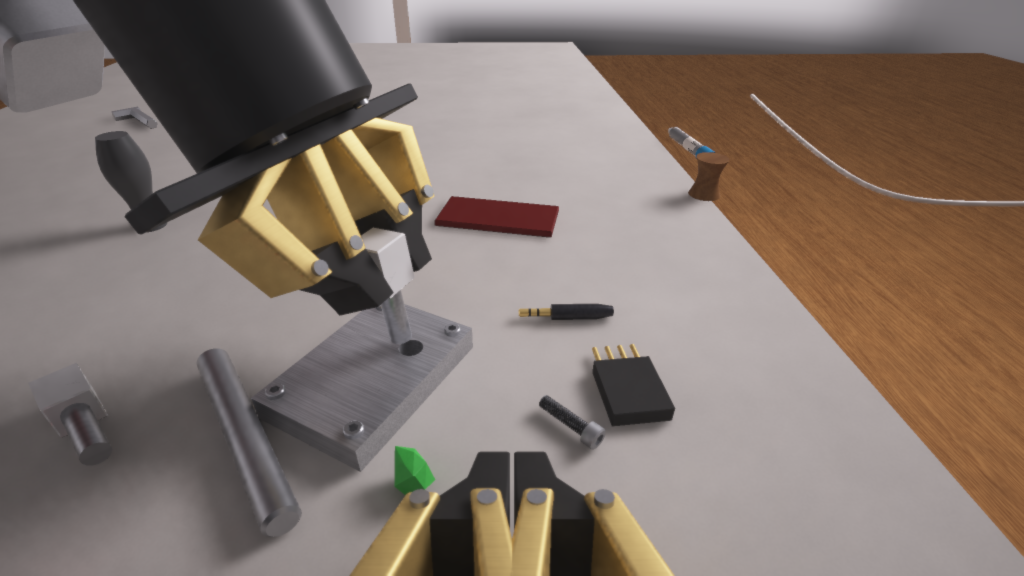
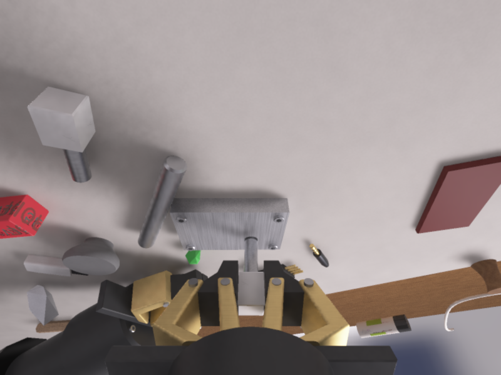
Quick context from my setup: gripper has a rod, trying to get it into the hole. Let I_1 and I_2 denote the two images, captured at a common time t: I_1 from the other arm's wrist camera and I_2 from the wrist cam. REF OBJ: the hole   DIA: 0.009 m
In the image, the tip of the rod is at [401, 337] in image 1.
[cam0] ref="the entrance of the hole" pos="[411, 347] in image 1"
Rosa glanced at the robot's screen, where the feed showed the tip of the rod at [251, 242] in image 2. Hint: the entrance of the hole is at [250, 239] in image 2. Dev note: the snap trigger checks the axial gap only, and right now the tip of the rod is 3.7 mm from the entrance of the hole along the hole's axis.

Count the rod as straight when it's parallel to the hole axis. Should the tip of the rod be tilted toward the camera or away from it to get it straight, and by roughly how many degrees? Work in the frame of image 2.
Toward the camera, 5°

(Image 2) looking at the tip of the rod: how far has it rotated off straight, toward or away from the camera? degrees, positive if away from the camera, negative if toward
+5°
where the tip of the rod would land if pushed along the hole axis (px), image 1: [402, 344]
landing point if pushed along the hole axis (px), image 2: [250, 237]
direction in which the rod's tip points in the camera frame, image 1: [0.09, 0.82, 0.57]

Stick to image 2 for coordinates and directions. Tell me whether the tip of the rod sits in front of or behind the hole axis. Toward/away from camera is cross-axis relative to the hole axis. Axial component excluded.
in front

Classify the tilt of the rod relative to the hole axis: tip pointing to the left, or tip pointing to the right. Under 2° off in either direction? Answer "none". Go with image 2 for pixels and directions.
none

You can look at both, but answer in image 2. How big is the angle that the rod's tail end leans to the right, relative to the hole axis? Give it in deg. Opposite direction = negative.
-1
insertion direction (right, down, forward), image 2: [-0.03, -0.76, 0.65]
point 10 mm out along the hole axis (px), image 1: [408, 326]
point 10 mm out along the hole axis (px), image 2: [251, 254]
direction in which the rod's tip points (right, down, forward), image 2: [0.00, -0.69, 0.72]

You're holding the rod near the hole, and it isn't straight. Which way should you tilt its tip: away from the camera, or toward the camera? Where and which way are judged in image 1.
away

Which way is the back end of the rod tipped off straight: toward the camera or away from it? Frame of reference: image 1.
The back end is tipped away from the camera.
